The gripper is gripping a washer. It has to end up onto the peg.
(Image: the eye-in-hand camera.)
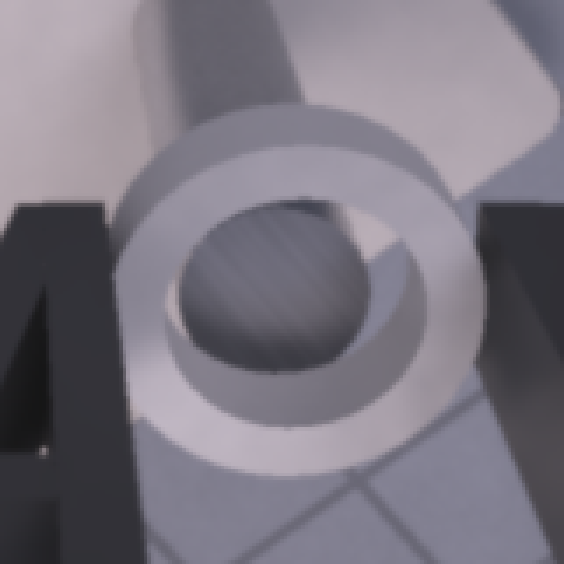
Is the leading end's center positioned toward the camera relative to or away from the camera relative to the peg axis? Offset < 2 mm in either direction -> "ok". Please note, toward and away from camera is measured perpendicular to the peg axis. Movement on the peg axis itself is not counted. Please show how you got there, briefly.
Leading end at (282, 265), peg at (274, 296)
Gap along the axis ≈ 2.7 mm
Pushed straight on, it lands at (276, 243)
Its miss has a component of 51.5 px toward the camera
Scale that way ≈ 16.03 px/mm
Offset = 51.5 / 16.03 = 3.2 mm
Answer: Toward
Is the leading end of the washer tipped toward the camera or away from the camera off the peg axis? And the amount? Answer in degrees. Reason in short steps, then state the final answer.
If it were straight, the washer would be seen about 28° from end-on
It's seen about 31° from end-on
Its tail end leans 31 - 28 = 3° away from the camera, so its leading end points toward the camera
Answer: Toward, 3 degrees
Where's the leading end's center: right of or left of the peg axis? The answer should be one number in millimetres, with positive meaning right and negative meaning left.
0.9
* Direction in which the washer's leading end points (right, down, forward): [0.00, -0.33, 0.94]
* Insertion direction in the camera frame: [0.01, -0.29, 0.96]
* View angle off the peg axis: 29 degrees
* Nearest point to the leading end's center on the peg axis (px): (280, 319)
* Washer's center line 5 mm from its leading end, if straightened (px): (295, 309)
